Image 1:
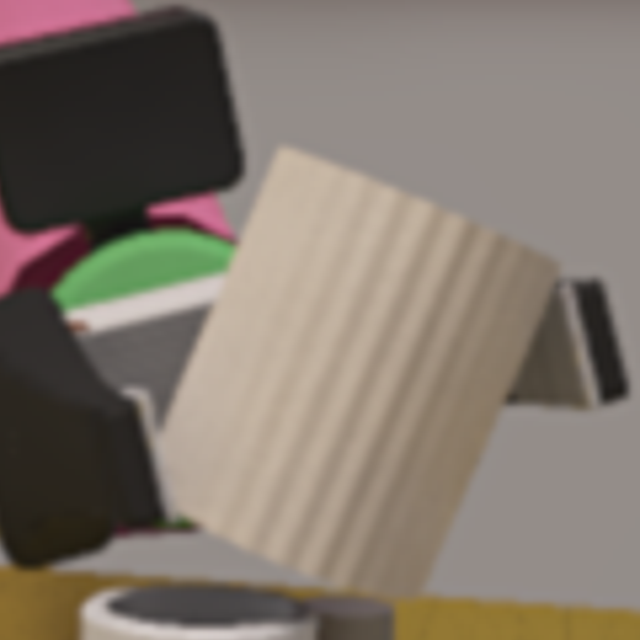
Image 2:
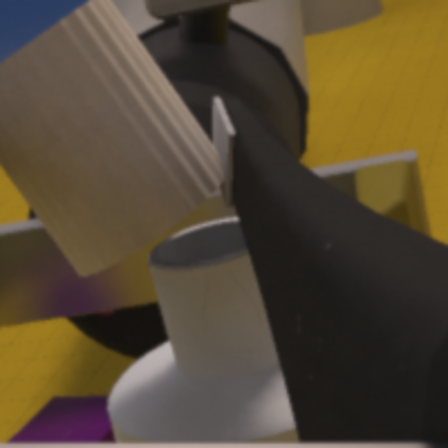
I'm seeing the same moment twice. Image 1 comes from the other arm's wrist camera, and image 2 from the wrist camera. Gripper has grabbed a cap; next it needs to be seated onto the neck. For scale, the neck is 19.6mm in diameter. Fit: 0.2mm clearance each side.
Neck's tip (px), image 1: [200, 606]
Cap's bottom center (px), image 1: [283, 531]
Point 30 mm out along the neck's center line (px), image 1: [211, 249]
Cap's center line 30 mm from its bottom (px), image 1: [419, 210]
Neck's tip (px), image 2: [212, 240]
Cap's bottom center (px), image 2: [153, 221]
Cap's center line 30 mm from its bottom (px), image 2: [30, 47]
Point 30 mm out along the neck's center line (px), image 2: [159, 41]
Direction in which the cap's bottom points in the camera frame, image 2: [0.58, 0.81, 0.07]
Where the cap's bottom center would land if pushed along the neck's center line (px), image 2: [164, 259]
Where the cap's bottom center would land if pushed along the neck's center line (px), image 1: [280, 599]
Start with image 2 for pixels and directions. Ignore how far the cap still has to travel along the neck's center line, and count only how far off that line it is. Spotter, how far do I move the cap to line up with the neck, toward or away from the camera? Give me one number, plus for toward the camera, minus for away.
-2.7 mm
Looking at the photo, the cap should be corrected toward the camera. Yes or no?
No
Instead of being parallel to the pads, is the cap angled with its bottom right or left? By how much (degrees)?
Right, 35°
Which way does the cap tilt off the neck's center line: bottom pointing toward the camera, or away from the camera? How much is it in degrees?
Toward, 6°
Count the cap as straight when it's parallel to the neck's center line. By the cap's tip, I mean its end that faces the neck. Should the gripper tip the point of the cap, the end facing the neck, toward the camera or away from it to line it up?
Away from it
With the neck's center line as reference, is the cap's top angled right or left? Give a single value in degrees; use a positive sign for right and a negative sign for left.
-20
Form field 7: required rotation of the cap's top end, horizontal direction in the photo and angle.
Right, 20°
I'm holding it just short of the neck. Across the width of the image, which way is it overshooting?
To the left.
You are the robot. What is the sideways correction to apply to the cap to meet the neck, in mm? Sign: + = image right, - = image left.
+7.4 mm
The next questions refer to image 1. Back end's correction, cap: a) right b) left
b
